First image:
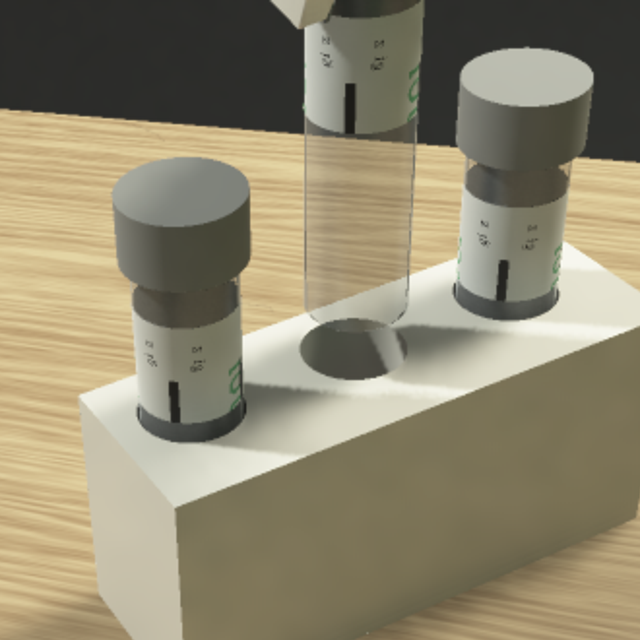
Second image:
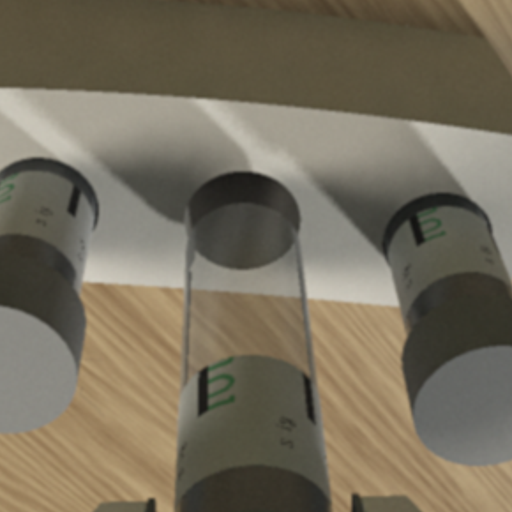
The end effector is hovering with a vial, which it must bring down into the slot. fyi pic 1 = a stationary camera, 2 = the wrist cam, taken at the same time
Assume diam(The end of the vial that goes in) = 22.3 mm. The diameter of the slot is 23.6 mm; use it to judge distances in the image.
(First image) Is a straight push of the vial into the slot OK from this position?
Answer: Yes. It's lined up and straight, so slide it straight in.
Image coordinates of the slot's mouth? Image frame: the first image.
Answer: (353, 348)
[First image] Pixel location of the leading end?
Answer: (355, 305)
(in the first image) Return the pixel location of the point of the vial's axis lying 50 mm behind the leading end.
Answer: (361, 95)
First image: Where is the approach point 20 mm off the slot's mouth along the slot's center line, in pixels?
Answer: (355, 272)
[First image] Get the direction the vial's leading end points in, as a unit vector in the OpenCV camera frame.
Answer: [0.10, 0.77, 0.63]
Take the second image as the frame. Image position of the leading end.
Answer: (243, 250)
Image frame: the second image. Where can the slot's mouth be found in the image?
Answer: (242, 221)
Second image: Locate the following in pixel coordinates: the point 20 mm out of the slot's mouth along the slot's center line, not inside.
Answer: (244, 275)
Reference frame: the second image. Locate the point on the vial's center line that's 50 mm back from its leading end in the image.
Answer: (250, 421)
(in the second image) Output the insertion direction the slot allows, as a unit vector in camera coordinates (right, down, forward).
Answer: [0.00, -0.71, 0.70]
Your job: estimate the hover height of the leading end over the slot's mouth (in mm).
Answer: 11.4 mm
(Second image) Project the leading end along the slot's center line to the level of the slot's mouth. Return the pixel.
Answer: (242, 220)
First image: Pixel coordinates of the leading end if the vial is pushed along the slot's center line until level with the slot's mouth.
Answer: (354, 348)
